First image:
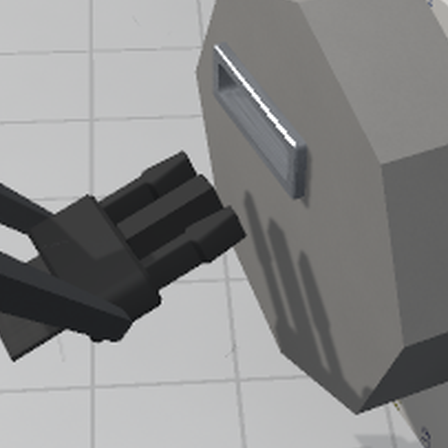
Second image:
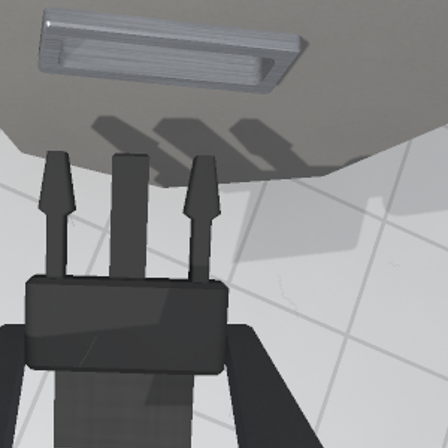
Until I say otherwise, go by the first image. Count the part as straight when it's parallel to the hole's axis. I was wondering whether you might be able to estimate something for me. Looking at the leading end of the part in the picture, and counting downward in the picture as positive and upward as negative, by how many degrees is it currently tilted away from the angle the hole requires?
-15°

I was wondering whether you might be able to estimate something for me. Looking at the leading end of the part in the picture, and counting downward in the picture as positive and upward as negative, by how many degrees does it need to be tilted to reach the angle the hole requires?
+15°

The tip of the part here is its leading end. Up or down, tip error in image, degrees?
Up 15°

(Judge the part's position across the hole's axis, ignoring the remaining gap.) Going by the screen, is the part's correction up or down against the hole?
The correction is up on the screen.

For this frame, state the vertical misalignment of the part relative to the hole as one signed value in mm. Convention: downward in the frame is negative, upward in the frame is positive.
-12 mm

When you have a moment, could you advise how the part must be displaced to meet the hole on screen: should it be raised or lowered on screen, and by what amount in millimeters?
Raised, 12 mm

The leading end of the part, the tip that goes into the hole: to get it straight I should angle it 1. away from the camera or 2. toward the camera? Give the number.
1

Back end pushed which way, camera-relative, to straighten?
Toward the camera.

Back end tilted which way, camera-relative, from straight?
Away from the camera.

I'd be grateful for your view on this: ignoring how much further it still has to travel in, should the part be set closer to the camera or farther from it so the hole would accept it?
closer

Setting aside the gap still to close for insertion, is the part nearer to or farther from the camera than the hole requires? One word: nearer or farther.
farther
